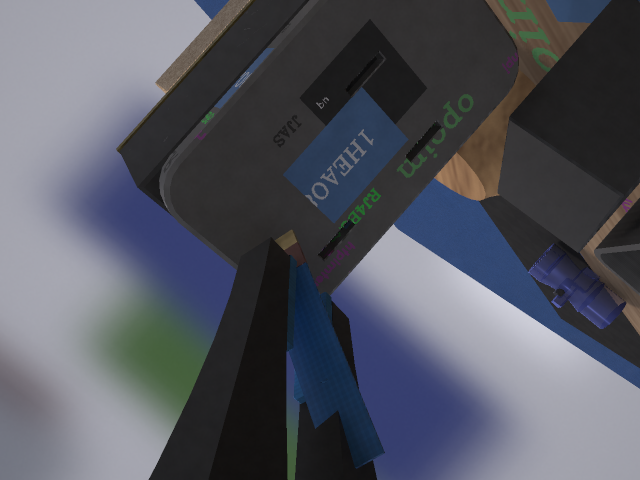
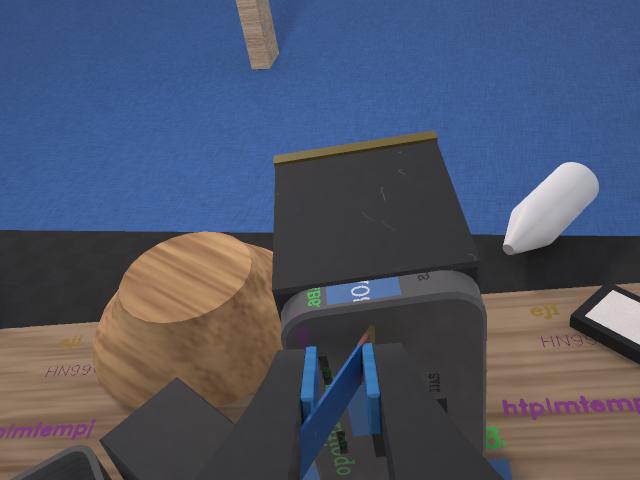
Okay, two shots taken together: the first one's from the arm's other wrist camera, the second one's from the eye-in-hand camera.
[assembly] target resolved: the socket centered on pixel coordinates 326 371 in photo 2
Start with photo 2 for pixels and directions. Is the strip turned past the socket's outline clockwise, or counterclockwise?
clockwise

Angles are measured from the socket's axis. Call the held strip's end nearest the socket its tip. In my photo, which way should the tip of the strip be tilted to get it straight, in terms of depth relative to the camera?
Toward the camera

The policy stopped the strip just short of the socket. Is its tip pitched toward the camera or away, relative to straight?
Its tip is pitched away from the camera.

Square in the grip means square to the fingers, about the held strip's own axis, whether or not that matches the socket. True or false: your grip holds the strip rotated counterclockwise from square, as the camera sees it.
False

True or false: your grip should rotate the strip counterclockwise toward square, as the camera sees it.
True

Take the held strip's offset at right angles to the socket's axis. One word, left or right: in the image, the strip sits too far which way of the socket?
right

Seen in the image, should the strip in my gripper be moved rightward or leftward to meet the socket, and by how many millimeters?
Leftward, 12.0 mm

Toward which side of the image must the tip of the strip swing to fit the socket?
Left

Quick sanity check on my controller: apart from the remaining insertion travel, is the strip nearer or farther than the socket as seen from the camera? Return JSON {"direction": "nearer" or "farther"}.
{"direction": "nearer"}
